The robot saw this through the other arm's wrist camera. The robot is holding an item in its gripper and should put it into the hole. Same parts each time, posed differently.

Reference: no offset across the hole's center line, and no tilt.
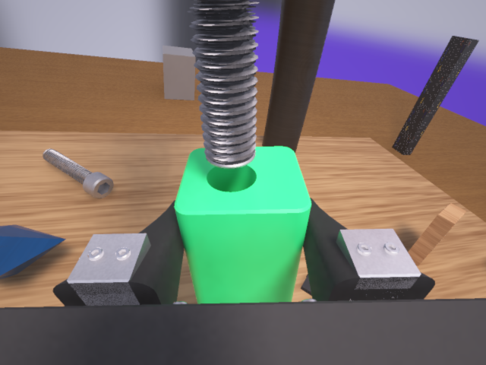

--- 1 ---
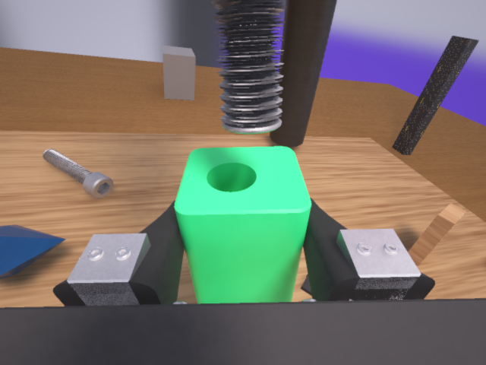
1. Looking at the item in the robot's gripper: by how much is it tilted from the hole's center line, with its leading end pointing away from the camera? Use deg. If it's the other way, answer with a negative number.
-9.1
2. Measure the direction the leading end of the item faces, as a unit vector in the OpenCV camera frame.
[0.04, 0.88, 0.47]
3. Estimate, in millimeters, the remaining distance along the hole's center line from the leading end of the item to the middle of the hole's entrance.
26 mm

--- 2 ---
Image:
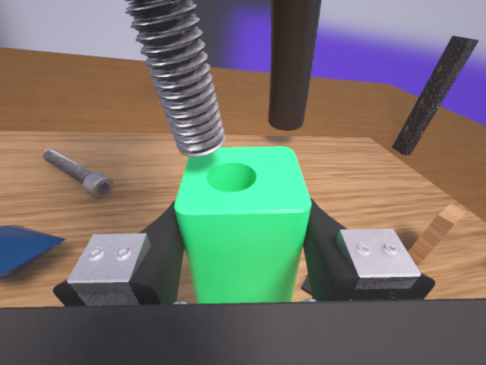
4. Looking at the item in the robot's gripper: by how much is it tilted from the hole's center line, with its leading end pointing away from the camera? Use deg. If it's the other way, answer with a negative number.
4.5
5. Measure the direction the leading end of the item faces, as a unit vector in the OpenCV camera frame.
[0.14, 0.72, 0.68]
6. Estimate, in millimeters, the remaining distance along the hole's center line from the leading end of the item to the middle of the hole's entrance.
12 mm

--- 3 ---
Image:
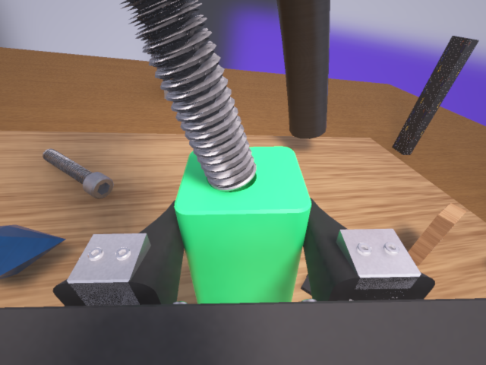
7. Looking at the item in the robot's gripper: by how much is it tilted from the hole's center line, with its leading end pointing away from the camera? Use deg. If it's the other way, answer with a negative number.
1.9
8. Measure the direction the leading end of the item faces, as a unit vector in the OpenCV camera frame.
[0.29, 0.73, 0.62]
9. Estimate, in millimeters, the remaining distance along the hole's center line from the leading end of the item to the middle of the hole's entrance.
3 mm

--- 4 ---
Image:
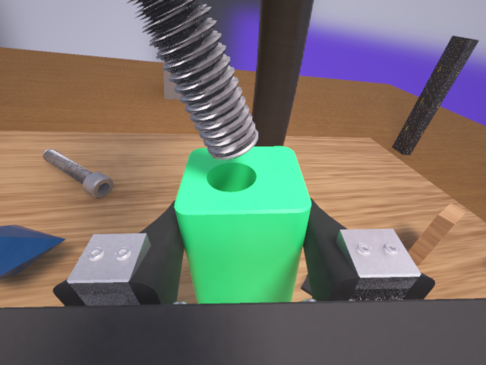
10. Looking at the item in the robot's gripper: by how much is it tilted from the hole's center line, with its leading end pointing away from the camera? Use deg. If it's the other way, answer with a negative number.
3.1
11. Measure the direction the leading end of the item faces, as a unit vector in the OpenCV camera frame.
[0.35, 0.70, 0.62]
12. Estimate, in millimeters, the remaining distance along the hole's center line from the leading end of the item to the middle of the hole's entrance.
15 mm

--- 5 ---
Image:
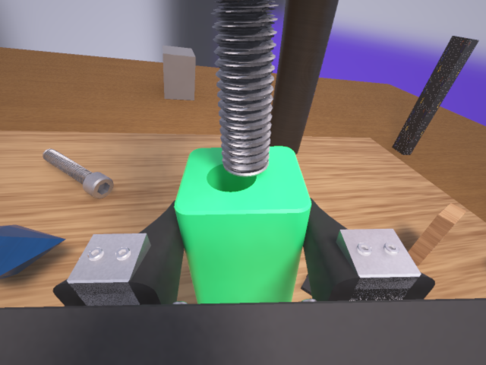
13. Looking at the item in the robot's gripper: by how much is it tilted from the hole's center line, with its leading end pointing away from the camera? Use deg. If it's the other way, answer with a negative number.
0.0
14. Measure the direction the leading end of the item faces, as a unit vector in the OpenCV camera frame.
[0.01, 0.79, 0.61]
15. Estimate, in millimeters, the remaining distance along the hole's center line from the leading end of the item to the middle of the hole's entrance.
2 mm

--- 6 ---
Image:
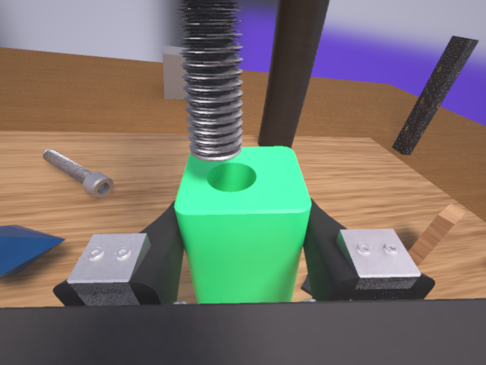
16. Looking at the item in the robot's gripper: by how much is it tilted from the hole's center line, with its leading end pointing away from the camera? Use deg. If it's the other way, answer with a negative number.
-5.5
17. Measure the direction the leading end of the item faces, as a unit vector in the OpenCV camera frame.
[-0.01, 0.85, 0.53]
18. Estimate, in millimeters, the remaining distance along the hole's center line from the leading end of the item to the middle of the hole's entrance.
13 mm

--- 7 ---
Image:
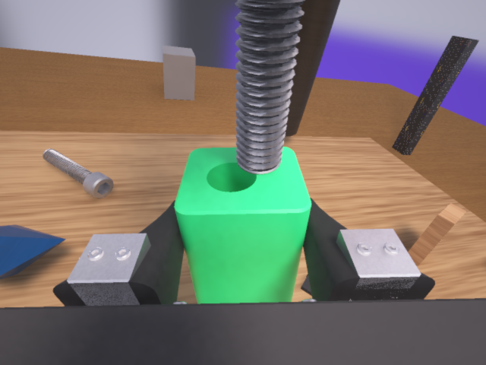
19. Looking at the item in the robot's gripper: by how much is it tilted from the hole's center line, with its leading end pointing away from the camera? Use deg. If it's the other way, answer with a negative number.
6.8
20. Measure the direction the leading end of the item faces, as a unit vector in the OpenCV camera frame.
[-0.01, 0.72, 0.70]
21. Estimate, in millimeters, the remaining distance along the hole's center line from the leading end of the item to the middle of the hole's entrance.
1 mm
